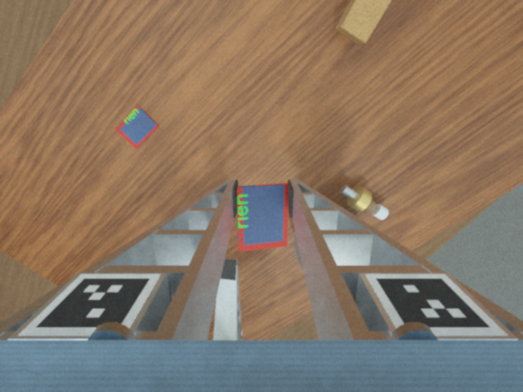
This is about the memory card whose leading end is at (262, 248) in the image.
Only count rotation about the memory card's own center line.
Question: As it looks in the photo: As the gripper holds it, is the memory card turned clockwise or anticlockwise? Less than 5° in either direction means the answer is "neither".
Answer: Anticlockwise
